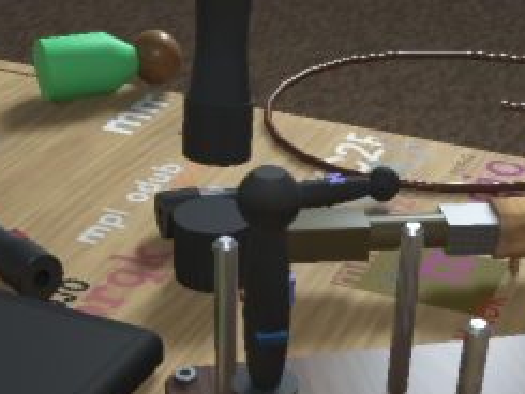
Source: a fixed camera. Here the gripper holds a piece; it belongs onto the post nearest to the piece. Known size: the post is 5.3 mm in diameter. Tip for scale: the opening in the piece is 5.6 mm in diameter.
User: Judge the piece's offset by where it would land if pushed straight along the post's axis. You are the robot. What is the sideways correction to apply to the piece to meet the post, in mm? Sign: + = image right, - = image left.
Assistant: +1.8 mm
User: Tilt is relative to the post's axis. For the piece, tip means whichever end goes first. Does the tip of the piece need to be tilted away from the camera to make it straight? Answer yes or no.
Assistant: yes
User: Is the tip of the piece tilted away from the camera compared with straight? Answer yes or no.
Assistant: no
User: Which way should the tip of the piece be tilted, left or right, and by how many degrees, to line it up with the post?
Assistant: Right, 3 degrees
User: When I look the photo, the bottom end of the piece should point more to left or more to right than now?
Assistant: right
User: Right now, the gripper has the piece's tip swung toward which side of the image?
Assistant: Left
